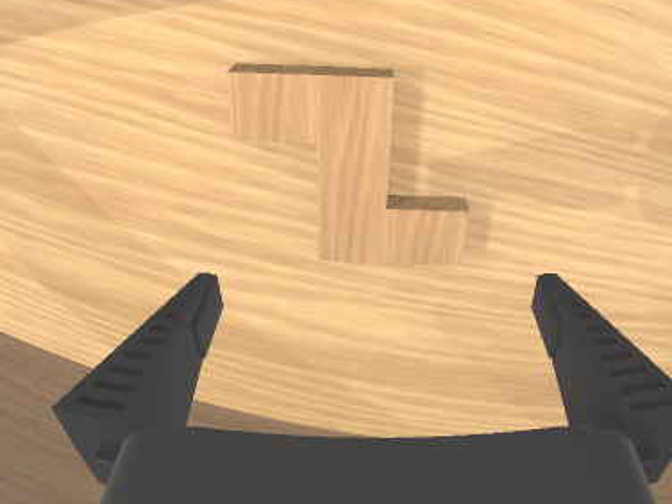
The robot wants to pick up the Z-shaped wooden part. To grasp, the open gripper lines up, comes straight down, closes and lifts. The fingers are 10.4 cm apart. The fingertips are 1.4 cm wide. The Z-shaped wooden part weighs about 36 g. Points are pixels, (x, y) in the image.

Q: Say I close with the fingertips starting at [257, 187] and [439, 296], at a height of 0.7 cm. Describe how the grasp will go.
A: It slips out as the fingers close.
